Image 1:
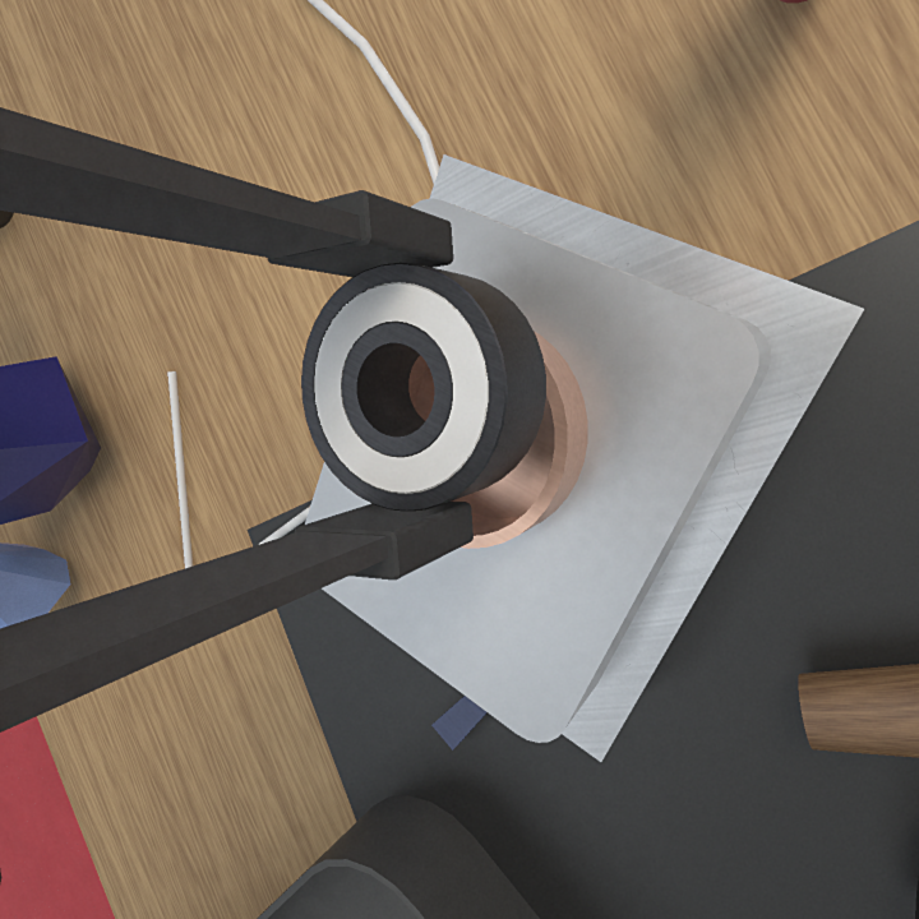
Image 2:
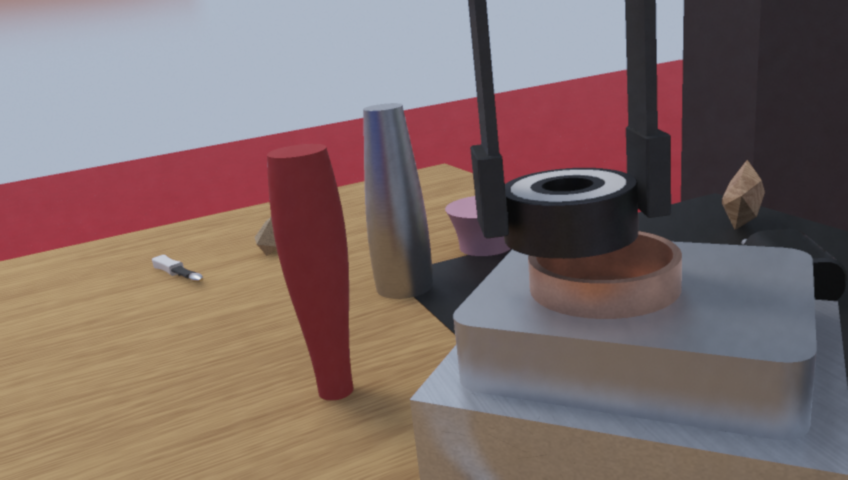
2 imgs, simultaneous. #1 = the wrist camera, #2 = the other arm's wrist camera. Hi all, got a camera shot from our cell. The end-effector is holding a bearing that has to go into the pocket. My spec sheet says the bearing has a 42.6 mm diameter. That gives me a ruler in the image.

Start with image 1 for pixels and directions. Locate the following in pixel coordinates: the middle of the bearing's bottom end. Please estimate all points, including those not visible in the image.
(443, 386)
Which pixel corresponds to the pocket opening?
(456, 434)
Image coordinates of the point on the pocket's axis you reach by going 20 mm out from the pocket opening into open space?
(402, 446)
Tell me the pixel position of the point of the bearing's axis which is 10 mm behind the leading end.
(415, 388)
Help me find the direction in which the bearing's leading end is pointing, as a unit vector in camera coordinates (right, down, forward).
[0.48, -0.13, 0.87]
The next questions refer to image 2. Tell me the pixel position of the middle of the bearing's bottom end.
(570, 234)
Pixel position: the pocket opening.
(603, 253)
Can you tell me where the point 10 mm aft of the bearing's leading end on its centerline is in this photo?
(568, 205)
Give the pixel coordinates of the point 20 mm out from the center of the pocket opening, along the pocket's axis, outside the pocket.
(601, 194)
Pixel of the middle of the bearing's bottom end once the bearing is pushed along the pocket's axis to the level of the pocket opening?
(570, 255)
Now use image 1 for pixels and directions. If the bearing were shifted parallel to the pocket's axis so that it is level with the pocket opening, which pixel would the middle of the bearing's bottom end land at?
(461, 385)
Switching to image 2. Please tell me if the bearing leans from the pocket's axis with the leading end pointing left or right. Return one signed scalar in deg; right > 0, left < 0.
+1
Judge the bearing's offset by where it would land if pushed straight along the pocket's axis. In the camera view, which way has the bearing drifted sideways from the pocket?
To the left
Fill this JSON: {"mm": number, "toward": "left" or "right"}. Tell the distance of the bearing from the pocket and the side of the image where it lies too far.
{"mm": 10.2, "toward": "left"}
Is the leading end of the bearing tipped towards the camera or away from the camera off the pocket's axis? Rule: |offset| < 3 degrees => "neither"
neither
